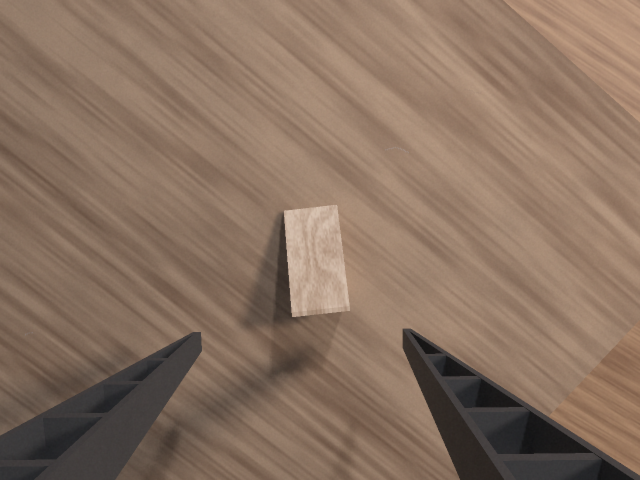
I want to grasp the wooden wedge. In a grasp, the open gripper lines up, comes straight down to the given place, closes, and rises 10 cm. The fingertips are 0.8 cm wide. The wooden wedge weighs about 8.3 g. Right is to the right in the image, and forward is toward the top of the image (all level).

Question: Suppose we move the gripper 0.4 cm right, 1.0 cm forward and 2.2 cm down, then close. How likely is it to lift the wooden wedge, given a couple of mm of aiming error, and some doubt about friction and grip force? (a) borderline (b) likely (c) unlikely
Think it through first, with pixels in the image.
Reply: Open fingertips: (225, 300) and (403, 297)
Their height above the table: 1.4 cm
Way in: clear.
The fingers overlap it by 0.9 cm from their tips.
Width at the pads: 2.3 cm
Once gripped, the pads press on it head-on.
Weight: about 8.3 g
Center of mass: (317, 269), 1.3 cm horizontally from the middle of where it's gripped
The pads can hold that.
Answer: b

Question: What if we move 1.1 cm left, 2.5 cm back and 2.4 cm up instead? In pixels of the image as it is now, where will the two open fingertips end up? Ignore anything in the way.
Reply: (149, 440) and (380, 437)

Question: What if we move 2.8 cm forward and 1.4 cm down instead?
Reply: (209, 262) and (397, 259)
